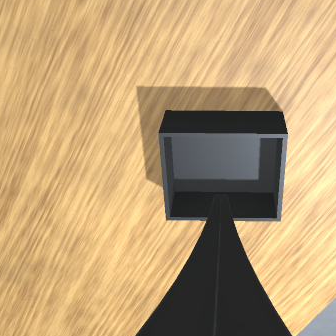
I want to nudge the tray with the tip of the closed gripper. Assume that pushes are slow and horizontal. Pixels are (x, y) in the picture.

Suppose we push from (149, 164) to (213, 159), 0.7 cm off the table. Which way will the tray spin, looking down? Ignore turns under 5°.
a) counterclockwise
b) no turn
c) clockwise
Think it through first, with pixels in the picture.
In the picture, it goes mostly right.
The center of mass is at (223, 163). Projected to the push's height, it's at (224, 158).
The push's line passes through the center of mass.
Pushing right, through the center of mass, slides it with almost no turn.
Answer: b
